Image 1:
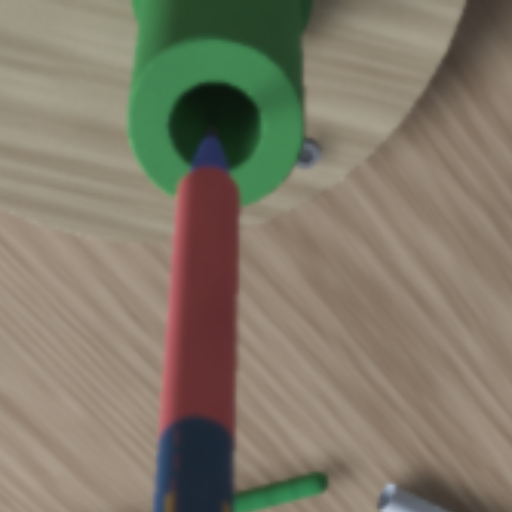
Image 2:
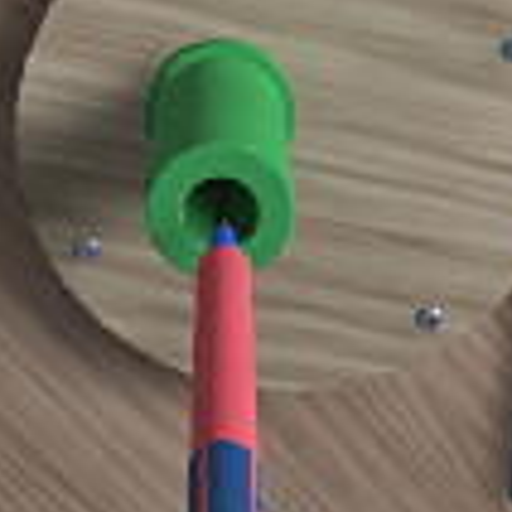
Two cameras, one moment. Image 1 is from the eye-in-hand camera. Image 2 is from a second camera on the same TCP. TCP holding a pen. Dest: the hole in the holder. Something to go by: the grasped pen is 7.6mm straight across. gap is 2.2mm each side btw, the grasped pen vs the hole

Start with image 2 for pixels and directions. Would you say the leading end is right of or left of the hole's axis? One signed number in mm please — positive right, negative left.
1
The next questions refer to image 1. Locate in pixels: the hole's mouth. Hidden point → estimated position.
(216, 128)
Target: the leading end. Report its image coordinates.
(211, 129)
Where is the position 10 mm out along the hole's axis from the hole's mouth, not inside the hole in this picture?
(214, 166)
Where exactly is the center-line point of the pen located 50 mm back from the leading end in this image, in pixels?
(201, 352)
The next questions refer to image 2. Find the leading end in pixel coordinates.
(223, 219)
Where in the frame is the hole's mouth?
(219, 214)
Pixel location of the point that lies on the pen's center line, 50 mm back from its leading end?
(223, 391)
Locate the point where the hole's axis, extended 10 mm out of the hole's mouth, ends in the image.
(219, 242)
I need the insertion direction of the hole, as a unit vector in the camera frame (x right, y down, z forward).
[0.00, -0.41, 0.91]
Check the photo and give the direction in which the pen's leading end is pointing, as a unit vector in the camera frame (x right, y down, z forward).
[0.00, -0.41, 0.91]
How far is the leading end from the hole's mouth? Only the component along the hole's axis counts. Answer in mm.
1 mm
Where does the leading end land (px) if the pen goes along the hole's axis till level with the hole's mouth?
(223, 216)
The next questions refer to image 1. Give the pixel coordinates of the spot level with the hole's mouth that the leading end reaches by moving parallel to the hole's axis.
(212, 125)
